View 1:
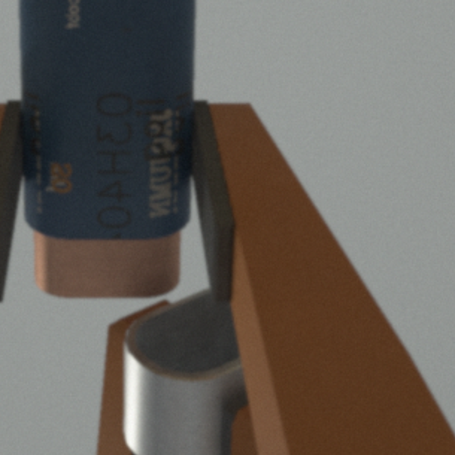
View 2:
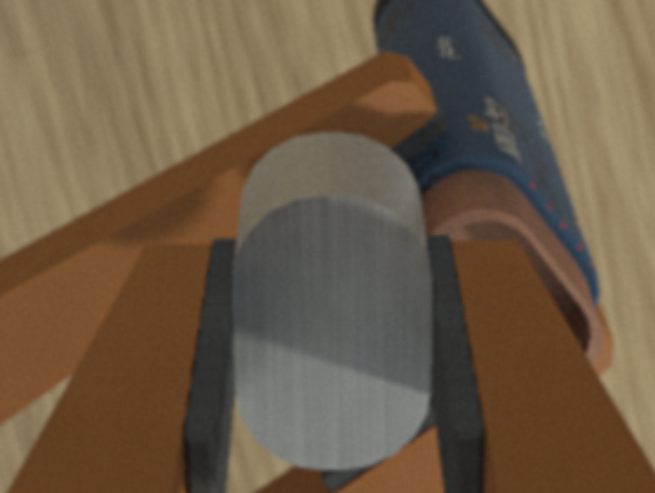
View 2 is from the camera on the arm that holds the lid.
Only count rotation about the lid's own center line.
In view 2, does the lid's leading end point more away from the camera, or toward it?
away
